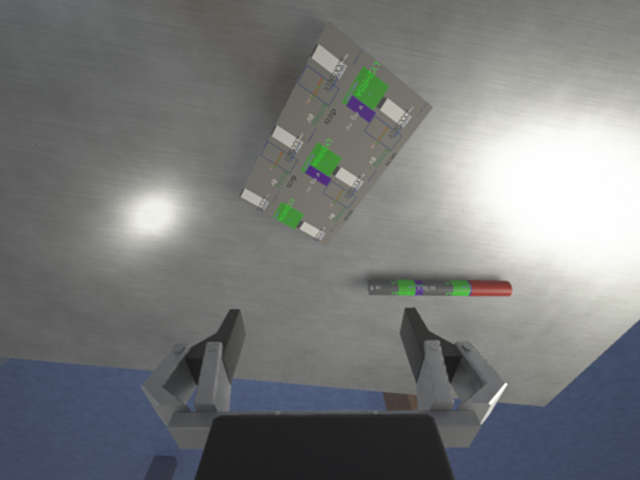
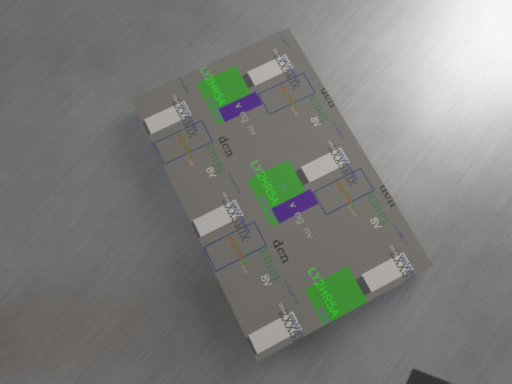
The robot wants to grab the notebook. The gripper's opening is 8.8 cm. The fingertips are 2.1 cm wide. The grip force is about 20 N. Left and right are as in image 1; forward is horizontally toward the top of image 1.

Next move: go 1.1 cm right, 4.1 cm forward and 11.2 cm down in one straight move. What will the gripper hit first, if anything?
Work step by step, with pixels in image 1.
Path of the gripper's tip: (322, 321) to (334, 184)
Height above the table: 11.1 cm to -0.1 cm
After 10.8 cm, a finger hits the notebook at (280, 206).
Answer: The notebook
